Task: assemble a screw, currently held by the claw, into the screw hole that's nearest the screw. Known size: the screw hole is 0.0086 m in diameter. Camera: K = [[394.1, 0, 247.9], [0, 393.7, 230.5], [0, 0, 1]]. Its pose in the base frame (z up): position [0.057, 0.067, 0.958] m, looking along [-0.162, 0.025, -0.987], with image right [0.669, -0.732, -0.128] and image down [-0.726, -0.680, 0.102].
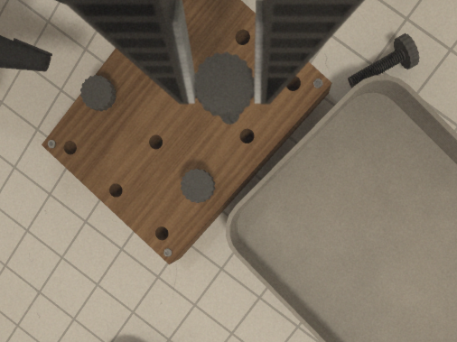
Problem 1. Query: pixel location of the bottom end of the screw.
(229, 115)
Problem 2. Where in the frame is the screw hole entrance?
(247, 136)
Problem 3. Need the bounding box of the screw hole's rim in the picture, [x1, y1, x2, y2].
[239, 128, 254, 143]
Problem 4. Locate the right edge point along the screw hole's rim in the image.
(254, 136)
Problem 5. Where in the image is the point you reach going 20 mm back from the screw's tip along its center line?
(227, 100)
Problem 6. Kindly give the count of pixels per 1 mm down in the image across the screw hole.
1.7
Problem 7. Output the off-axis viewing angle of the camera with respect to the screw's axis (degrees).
15
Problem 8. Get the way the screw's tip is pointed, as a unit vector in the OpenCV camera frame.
[0.00, -0.03, 1.00]
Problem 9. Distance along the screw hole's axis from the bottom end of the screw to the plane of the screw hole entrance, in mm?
Hard to tell from nearly end-on: about 62 to 87 mm. A look from the side would settle it.
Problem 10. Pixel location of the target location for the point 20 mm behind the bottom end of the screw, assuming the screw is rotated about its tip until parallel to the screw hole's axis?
(220, 104)
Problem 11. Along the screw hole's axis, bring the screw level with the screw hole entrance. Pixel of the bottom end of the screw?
(250, 137)
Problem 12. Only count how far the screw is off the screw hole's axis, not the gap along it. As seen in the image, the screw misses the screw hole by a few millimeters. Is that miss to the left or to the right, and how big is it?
To the right, 2.3 mm
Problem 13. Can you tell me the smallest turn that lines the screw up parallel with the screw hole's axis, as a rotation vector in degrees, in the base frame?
[-3, -8, 0]
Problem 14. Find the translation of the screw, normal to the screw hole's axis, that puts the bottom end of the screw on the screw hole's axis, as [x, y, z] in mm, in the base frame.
[-0.8, 2.3, 0.0]
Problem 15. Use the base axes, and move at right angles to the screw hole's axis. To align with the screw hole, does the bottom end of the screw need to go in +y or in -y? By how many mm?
2.3 mm +y
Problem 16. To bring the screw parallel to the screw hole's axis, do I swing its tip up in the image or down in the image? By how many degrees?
4° up
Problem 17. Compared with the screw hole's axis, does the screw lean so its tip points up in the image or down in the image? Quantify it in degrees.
4° down
